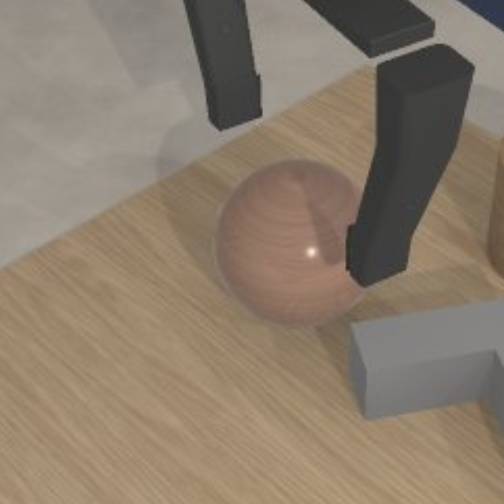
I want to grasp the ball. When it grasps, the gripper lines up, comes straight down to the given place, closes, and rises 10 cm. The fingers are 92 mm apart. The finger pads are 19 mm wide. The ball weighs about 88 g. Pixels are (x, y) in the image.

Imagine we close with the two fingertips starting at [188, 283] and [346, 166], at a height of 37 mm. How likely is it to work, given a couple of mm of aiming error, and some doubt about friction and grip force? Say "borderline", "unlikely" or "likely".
likely
